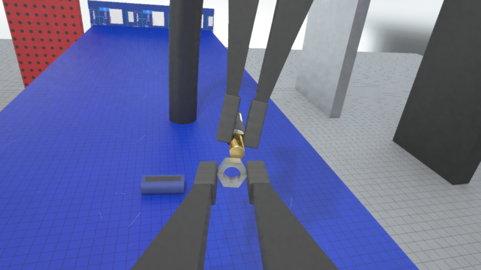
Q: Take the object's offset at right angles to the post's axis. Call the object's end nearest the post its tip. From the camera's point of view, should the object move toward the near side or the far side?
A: Toward the near side.

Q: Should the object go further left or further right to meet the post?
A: right

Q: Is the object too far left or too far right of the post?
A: left
